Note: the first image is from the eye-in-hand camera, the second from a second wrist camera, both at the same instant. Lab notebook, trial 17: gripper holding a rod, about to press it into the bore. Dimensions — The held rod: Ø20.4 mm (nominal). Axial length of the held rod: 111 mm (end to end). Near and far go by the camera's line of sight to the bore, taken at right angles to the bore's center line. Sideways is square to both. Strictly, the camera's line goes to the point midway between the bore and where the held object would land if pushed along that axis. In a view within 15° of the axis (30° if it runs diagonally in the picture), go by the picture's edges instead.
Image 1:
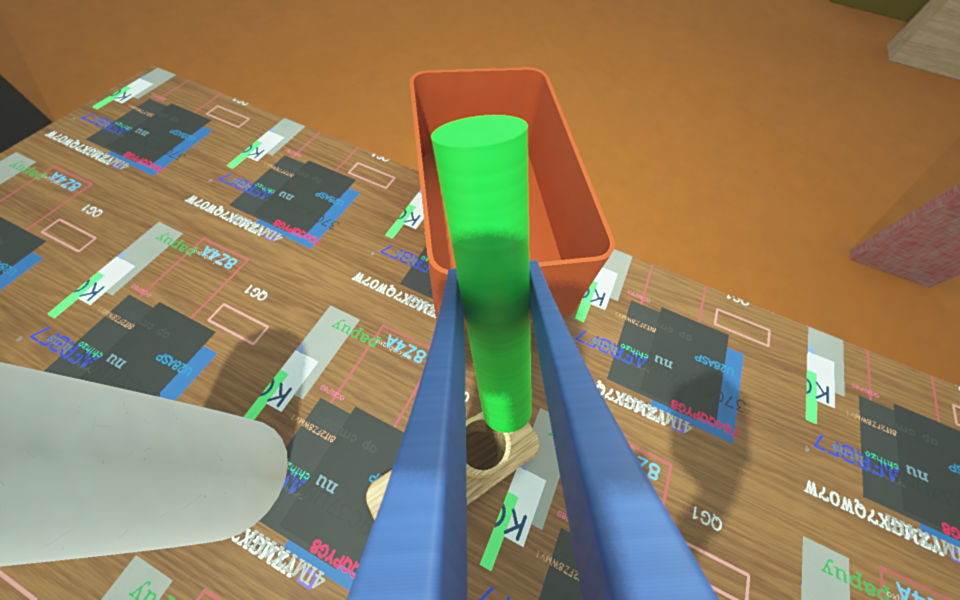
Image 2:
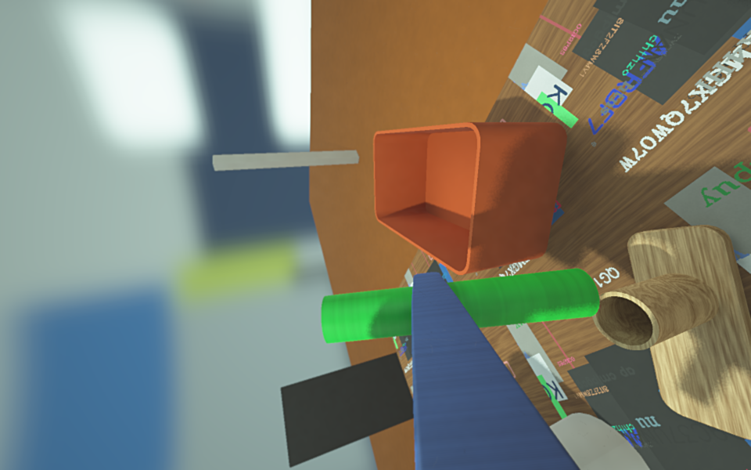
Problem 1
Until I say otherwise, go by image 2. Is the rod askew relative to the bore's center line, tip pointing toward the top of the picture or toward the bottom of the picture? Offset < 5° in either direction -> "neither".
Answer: down

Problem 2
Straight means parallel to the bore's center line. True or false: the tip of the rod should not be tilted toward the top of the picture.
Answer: False

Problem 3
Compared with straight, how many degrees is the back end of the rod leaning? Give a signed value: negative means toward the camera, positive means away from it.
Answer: +18.9°

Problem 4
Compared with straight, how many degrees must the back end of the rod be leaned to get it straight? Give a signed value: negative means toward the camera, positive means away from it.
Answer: -18.9°
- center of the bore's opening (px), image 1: [482, 444]
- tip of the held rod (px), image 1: [506, 409]
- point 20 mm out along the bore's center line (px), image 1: [485, 438]
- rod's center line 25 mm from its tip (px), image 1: [503, 373]
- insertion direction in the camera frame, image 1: [-0.06, 0.47, 0.88]
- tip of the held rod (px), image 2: [581, 292]
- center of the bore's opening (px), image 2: [622, 320]
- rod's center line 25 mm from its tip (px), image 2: [522, 298]
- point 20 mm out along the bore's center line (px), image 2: [590, 332]
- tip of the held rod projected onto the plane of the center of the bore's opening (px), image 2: [601, 286]
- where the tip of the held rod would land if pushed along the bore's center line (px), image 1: [503, 415]
